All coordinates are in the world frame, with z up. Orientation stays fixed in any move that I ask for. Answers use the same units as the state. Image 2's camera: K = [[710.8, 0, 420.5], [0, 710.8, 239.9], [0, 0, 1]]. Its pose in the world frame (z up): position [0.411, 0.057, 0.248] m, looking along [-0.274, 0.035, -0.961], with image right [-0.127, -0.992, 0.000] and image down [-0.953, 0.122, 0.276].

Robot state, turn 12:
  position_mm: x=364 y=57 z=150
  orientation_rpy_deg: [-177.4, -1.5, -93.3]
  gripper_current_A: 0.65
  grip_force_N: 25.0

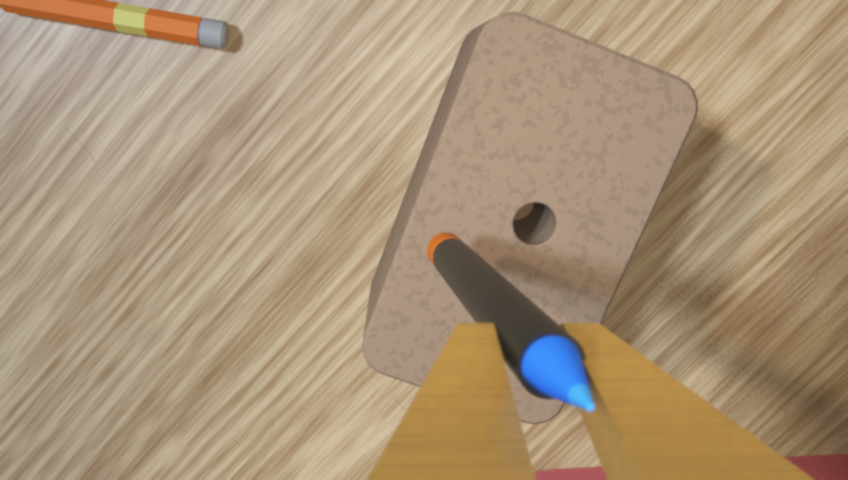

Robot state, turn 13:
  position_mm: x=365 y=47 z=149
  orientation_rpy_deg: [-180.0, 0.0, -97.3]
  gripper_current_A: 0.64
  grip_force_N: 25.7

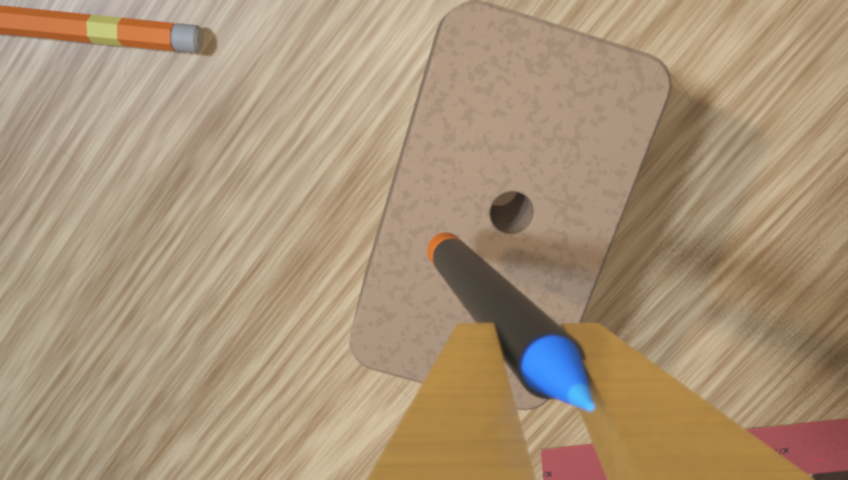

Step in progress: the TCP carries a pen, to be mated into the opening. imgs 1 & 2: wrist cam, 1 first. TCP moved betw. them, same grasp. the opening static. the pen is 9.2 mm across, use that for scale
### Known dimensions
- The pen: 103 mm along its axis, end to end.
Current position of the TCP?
x=365 y=47 z=149
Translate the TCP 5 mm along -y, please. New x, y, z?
x=365 y=42 z=149
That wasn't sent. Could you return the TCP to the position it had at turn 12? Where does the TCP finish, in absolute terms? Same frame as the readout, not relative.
x=364 y=57 z=150
